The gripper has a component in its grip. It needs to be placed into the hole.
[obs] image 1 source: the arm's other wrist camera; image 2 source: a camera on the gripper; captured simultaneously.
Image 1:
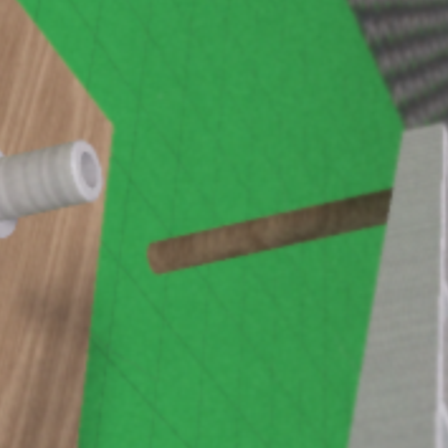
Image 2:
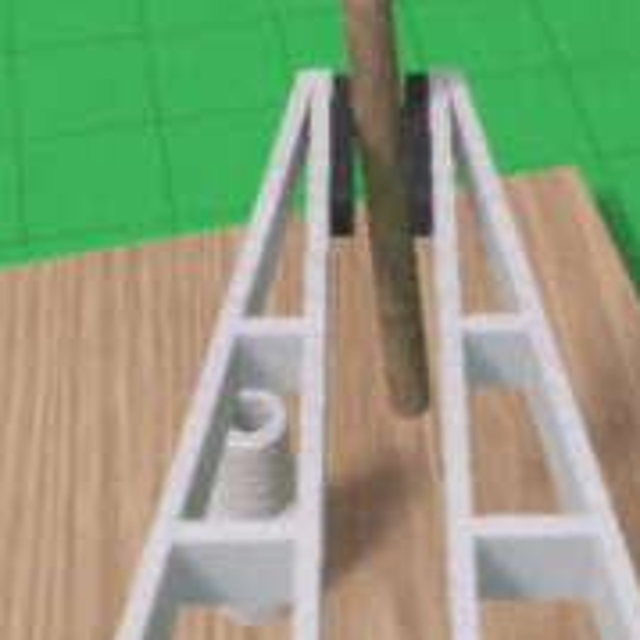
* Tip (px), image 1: [155, 258]
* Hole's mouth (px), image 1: [89, 170]
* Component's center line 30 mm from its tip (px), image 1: [371, 209]
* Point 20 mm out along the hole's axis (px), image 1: [243, 136]
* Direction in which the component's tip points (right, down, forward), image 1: [-0.95, 0.23, 0.22]
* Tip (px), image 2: [410, 400]
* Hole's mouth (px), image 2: [250, 414]
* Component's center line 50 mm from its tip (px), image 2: [370, 35]
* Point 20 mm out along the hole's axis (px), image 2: [239, 276]
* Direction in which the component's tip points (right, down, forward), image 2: [0.06, 0.75, 0.66]
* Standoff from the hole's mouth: 1.9 mm
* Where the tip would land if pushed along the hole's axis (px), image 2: [410, 412]
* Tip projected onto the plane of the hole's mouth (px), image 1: [141, 261]
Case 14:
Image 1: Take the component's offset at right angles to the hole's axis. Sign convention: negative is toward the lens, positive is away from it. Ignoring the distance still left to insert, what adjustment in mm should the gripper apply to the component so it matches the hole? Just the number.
-10.2
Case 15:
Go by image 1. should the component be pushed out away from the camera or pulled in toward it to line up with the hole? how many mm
pulled in toward the camera, 10.2 mm
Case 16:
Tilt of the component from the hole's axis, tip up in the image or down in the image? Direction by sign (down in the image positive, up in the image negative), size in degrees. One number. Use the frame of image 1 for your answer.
1
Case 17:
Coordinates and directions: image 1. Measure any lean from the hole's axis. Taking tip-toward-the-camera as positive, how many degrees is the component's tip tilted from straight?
-5 degrees
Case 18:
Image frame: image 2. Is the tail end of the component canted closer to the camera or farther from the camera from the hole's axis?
Closer
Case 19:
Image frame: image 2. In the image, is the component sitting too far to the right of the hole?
Yes
